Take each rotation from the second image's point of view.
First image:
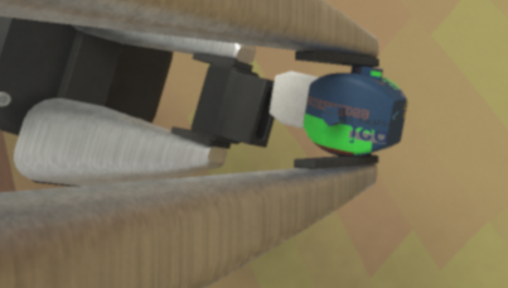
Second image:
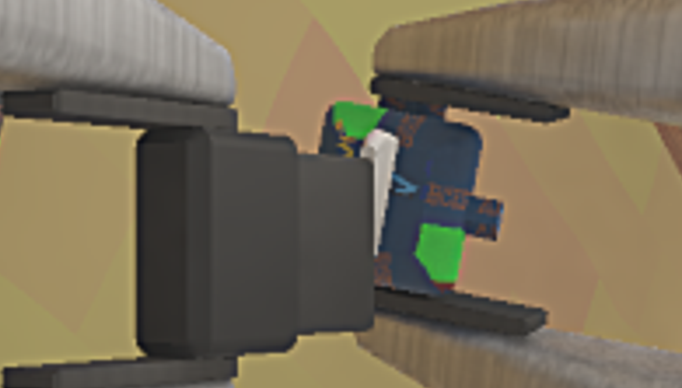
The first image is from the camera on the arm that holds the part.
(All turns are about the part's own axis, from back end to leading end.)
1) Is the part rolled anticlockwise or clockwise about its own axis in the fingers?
clockwise
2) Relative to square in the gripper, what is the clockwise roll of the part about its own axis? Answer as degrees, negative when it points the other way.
4.0
